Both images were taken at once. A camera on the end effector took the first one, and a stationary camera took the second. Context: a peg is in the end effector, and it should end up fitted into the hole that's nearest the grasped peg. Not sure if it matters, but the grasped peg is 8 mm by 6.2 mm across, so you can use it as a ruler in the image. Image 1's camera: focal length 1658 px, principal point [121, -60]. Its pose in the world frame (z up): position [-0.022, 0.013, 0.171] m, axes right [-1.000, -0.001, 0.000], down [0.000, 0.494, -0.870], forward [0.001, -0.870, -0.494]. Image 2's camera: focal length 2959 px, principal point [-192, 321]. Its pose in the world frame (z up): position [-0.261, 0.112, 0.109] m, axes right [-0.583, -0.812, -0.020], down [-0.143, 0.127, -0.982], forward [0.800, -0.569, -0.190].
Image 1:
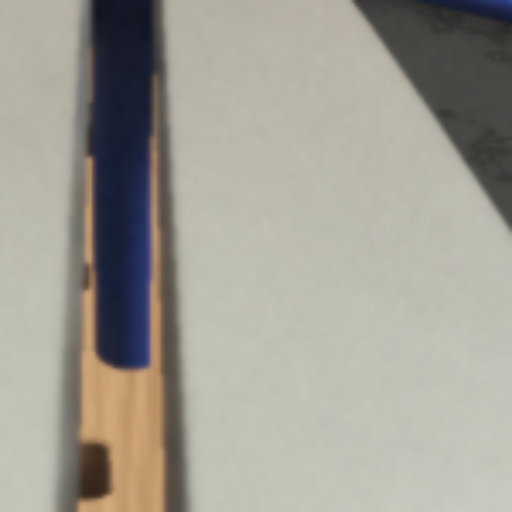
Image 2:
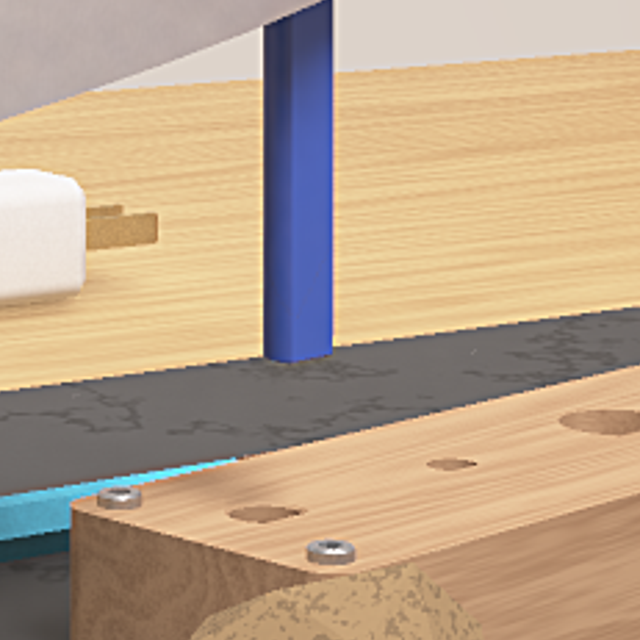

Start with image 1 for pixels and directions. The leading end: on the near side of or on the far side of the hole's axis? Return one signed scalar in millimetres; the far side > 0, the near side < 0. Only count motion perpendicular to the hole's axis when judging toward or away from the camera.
-0.4
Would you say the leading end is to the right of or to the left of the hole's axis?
right
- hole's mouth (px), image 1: [84, 468]
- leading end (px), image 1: [129, 347]
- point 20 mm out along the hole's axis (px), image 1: [82, 341]
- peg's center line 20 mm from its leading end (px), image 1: [129, 208]
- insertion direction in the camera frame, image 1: [0.00, 0.87, 0.49]
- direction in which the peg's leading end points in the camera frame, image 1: [0.00, 0.86, 0.51]
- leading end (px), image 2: [298, 357]
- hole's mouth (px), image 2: [267, 512]
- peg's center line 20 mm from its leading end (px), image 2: [298, 184]
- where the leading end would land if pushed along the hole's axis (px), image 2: [296, 521]
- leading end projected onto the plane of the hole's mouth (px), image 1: [129, 470]
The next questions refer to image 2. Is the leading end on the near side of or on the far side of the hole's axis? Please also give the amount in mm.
4.0 mm to the near side
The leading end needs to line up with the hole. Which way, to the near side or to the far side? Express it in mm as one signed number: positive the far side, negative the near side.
4.0
